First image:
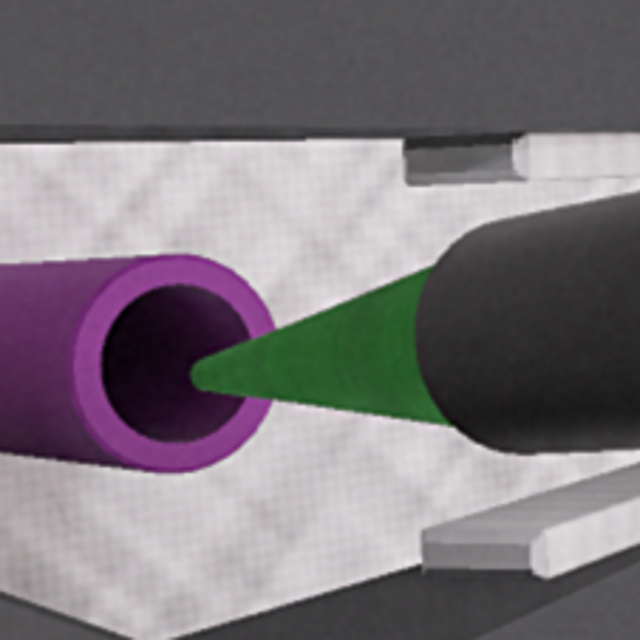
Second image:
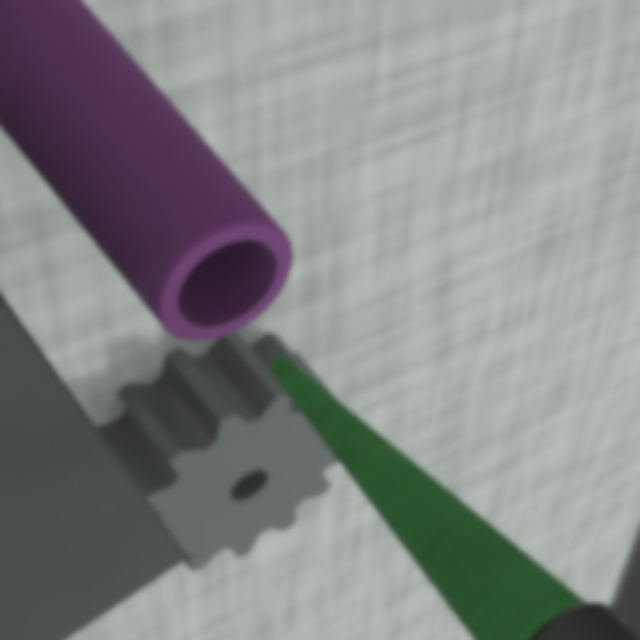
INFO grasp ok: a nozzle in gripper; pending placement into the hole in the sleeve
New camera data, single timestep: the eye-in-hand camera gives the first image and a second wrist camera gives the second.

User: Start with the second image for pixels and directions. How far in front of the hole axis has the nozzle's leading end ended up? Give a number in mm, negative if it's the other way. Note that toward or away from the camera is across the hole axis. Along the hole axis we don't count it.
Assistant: +3.4
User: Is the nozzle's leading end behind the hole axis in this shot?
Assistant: No
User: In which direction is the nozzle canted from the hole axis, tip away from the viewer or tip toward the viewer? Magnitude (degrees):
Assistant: 1.4° away
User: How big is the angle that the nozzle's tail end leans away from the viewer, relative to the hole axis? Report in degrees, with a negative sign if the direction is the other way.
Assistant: -1.4
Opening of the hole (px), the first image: [179, 363]
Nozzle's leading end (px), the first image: [206, 374]
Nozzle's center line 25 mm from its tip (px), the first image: [366, 355]
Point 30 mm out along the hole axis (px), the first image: [358, 369]
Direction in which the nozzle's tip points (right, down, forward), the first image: [-0.62, 0.11, 0.77]
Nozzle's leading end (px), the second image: [277, 364]
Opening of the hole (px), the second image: [228, 284]
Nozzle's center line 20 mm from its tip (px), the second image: [397, 488]
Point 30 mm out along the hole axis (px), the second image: [388, 474]
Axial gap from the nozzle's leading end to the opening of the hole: 13.9 mm
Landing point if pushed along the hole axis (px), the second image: [204, 277]
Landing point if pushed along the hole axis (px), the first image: [131, 371]
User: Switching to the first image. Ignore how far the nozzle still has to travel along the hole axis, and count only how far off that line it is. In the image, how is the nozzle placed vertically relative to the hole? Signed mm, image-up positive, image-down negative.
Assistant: -0.7 mm
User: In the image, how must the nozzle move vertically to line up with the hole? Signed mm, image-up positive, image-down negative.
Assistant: +0.7 mm
